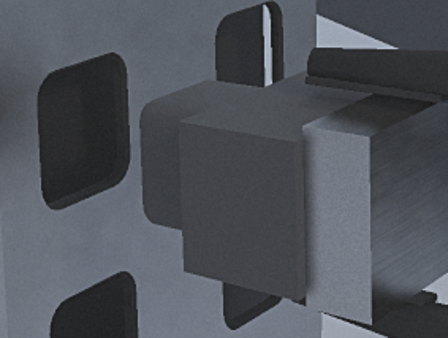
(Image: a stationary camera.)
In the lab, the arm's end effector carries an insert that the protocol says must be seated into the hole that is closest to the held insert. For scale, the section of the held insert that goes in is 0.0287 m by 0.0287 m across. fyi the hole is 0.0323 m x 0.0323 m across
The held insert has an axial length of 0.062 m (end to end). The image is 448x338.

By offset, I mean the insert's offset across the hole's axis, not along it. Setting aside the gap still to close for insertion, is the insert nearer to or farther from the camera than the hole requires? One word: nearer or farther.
nearer
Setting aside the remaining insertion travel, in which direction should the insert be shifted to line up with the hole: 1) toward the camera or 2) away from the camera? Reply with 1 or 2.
2
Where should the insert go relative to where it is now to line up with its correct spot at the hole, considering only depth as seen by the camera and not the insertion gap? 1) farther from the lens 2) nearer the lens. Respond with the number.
1
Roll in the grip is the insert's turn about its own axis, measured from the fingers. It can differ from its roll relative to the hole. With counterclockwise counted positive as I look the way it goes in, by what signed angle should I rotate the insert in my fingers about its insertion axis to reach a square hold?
-11°
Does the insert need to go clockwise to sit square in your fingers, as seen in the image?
Yes
